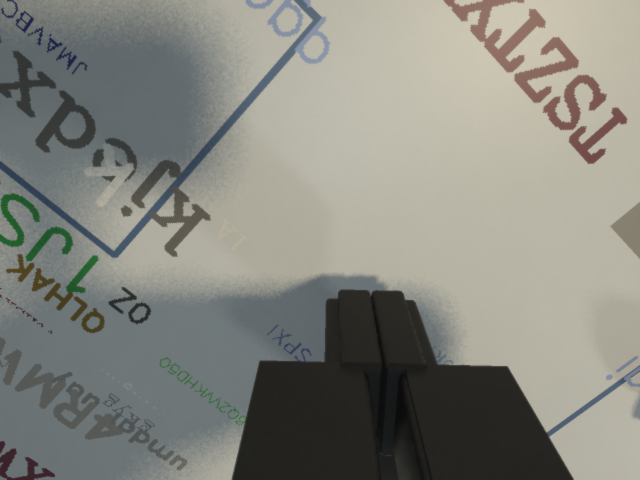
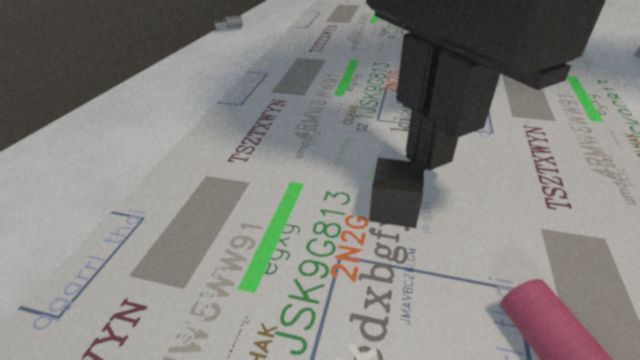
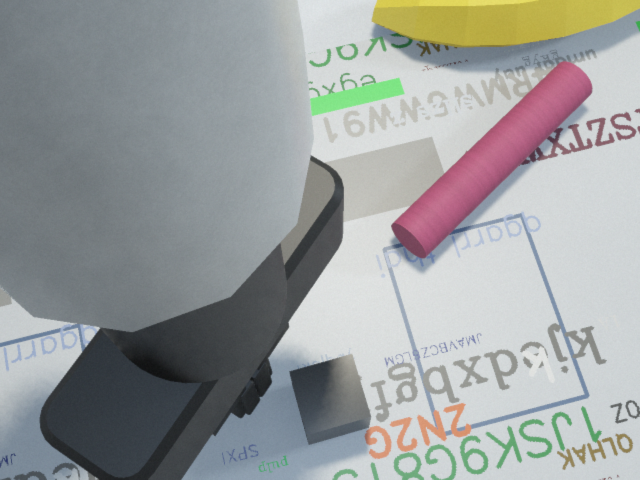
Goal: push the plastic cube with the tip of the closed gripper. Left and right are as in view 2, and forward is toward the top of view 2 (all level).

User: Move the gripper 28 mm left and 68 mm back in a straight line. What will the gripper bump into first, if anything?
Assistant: The plastic cube
